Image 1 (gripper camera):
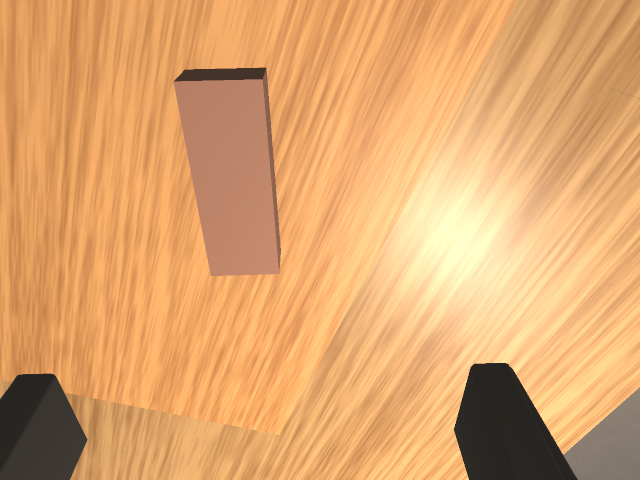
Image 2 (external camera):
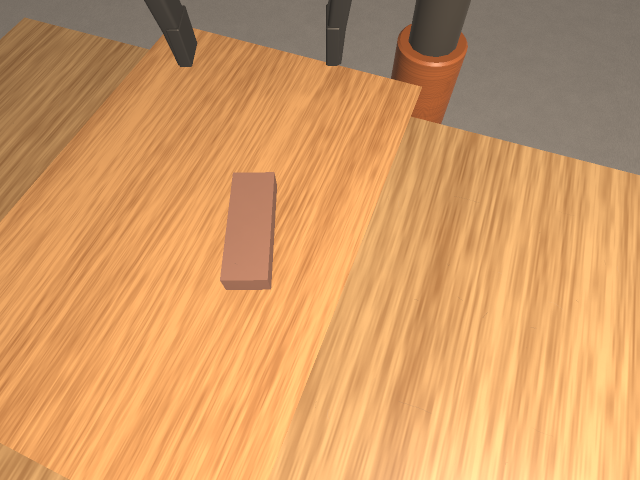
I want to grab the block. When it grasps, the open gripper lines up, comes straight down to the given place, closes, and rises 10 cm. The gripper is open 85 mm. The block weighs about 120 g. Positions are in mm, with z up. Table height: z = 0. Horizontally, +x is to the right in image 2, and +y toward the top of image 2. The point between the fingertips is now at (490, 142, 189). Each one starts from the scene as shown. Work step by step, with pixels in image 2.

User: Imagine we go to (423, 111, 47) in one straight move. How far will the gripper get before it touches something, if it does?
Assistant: Path of the gripper's tip: (260, 54) to (209, 211)
Height above the table: 189 mm to 47 mm
Nothing is in the way.
Answer: All the way

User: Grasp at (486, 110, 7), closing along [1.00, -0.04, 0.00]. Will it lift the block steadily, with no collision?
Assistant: Open fingertips: (239, 230) and (323, 233)
Their height above the table: 7 mm
Way in: a finger hits the block at (236, 212).
Answer: No

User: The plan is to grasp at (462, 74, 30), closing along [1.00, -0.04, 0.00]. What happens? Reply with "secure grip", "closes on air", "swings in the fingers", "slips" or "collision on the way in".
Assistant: Open fingertips: (204, 253) and (296, 256)
Their height above the table: 30 mm
Way in: clear.
Between the pads: nothing. They close 5 mm short of it.
Answer: closes on air

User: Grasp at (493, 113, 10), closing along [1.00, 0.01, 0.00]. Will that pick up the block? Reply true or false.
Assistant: Open fingertips: (245, 228) and (329, 227)
Their height above the table: 10 mm
Way in: a finger hits the block at (242, 211).
Answer: false

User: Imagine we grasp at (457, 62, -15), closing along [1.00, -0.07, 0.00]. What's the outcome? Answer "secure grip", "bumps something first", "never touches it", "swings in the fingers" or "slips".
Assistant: Open fingertips: (211, 282) and (294, 286)
Their height above the table: -15 mm
Way in: a finger hits the table at (202, 266).
Answer: bumps something first
